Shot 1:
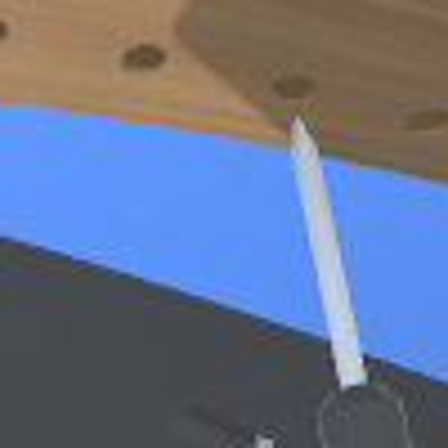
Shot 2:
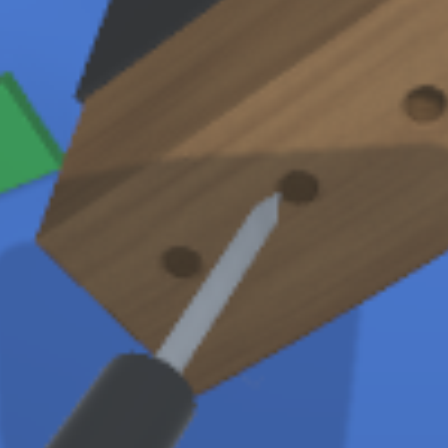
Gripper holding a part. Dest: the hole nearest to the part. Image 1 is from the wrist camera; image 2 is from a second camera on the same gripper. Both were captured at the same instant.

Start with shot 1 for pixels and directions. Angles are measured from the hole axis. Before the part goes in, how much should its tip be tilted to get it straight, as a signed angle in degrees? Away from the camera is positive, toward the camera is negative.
+15°
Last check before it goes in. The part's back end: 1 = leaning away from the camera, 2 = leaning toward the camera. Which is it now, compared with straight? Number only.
1
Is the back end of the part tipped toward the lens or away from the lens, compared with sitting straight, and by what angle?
Away from the lens, 15°
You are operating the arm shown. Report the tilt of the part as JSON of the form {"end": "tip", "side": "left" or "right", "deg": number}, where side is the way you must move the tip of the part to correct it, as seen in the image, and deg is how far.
{"end": "tip", "side": "right", "deg": 7}
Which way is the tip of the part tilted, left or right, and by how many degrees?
Left, 7 degrees
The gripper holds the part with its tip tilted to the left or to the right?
The tip is tilted to the left.
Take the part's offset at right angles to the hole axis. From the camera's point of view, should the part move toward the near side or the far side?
Toward the near side.
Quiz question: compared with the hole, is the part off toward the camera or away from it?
Away from it
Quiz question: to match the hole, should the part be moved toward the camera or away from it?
Toward it
